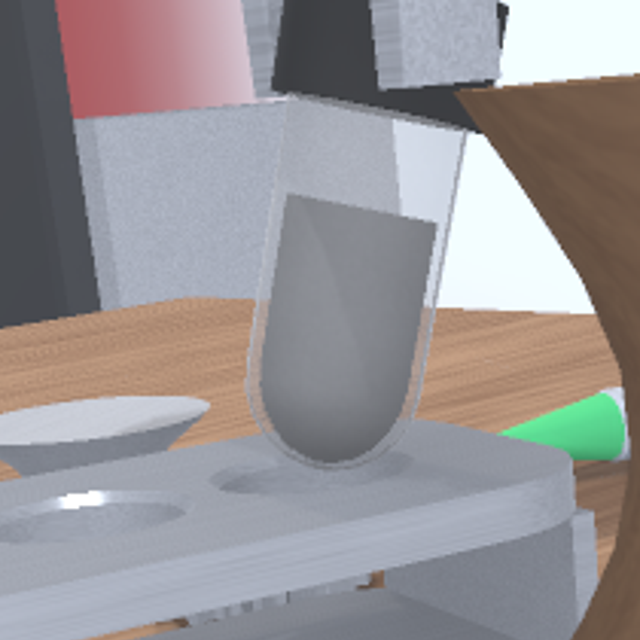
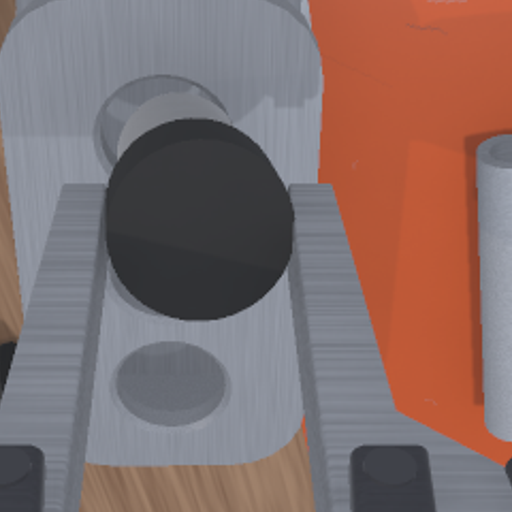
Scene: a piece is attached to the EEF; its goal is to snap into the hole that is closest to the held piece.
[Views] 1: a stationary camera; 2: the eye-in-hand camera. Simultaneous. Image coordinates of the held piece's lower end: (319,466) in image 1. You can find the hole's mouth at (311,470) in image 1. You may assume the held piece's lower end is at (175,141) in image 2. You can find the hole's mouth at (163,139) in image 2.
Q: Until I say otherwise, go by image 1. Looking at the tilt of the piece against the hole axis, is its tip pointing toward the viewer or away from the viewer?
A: toward
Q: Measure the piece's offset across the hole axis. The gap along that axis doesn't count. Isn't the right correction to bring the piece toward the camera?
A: No
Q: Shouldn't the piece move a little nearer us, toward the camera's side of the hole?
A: No
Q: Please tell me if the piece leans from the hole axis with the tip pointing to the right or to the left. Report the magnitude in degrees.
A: left, 16°
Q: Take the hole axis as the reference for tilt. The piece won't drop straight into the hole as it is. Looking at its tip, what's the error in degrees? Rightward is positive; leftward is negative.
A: -16°
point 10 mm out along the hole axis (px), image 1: (301,380)
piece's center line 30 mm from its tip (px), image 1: (365,188)
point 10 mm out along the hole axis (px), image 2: (161,169)
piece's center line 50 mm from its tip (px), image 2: (201,231)
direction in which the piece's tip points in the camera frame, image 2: [-0.08, -0.30, 0.95]
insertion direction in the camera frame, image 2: [0.00, -0.54, 0.84]
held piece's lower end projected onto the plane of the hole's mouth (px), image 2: (175,139)
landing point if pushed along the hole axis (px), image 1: (319,472)
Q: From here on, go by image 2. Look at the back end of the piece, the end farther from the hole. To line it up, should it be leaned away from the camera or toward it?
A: Away
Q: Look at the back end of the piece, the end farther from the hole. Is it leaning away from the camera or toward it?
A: Toward it
